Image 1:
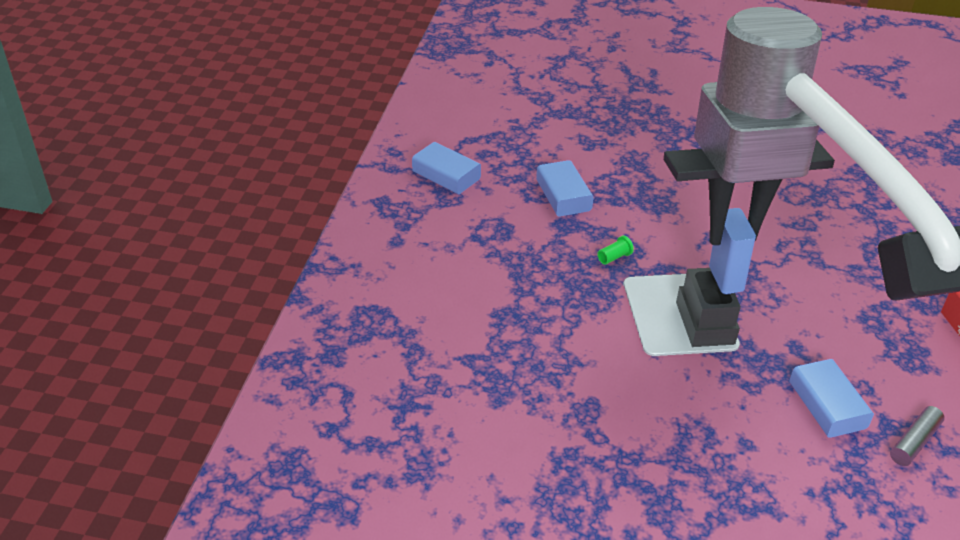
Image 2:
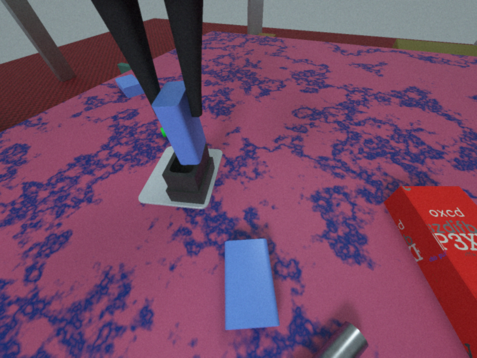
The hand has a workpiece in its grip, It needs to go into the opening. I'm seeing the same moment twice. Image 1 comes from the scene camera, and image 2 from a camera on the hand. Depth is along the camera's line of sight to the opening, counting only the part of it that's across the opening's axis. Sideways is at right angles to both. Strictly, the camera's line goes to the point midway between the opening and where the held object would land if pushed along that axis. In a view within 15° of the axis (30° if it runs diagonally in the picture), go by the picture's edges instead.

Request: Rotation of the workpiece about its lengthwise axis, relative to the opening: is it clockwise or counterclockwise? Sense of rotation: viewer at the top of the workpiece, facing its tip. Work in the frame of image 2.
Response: counterclockwise
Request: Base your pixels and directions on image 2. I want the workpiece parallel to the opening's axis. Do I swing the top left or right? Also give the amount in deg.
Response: right, 4 deg
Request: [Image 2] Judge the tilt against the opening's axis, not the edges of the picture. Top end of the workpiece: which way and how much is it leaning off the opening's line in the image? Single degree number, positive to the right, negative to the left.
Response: -4°
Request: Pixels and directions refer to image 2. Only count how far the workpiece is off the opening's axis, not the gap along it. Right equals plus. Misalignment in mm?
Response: 6.8 mm
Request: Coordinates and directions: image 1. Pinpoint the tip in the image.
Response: (726, 277)
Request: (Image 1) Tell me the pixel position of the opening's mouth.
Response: (713, 287)
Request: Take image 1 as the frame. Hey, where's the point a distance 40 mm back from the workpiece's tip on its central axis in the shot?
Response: (736, 227)
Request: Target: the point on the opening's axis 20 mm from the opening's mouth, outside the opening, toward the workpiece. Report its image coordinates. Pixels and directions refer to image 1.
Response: (719, 262)
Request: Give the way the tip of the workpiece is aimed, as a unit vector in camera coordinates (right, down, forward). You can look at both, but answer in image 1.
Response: [0.03, 0.71, 0.70]
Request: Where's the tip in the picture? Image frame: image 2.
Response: (193, 150)
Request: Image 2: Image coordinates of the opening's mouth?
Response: (186, 158)
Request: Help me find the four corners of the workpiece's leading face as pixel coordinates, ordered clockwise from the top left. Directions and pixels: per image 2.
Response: (188, 138), (206, 138), (200, 164), (179, 165)
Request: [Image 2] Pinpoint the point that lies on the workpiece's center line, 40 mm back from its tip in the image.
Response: (173, 97)
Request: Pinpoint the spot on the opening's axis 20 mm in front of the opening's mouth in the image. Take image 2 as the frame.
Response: (178, 136)
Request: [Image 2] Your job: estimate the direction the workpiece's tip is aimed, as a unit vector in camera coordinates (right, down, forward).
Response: [0.09, 0.62, 0.78]
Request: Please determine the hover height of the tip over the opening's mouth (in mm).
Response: 7.0 mm
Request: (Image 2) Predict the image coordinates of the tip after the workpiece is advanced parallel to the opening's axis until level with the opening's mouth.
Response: (195, 157)
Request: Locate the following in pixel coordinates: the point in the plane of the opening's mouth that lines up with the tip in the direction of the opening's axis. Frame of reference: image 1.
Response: (724, 285)
